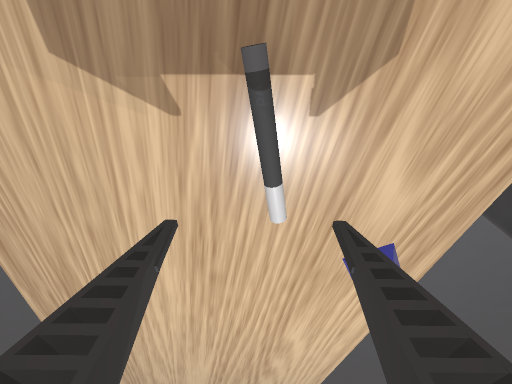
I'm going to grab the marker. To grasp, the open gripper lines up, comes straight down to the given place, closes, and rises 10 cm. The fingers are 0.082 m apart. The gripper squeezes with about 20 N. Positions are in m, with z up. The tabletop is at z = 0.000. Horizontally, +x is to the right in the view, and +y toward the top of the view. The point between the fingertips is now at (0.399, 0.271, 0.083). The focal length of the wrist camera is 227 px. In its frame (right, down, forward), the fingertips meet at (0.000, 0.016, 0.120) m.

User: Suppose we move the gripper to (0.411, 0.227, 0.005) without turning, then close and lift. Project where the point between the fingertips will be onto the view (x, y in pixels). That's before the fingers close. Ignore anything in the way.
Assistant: (269, 201)

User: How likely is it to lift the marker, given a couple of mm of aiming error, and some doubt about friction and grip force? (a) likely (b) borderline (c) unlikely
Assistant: a

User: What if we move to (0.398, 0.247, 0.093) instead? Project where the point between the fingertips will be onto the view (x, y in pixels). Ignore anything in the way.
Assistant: (253, 267)

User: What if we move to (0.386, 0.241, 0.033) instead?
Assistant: (239, 208)

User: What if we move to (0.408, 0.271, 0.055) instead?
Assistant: (270, 192)

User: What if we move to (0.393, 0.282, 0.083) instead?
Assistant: (244, 206)
